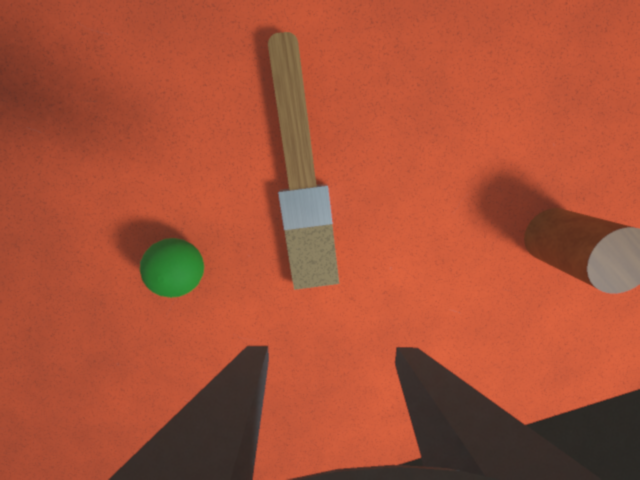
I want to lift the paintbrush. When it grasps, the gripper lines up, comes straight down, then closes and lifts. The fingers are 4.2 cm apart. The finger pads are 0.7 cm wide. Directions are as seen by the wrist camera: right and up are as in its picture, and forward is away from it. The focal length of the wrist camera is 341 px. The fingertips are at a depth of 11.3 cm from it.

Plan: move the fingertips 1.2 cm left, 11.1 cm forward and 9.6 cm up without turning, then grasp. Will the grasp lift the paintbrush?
Yes.

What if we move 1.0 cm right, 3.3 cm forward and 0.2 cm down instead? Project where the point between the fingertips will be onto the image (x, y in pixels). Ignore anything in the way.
[353, 332]

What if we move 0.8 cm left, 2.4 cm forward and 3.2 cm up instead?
[310, 254]
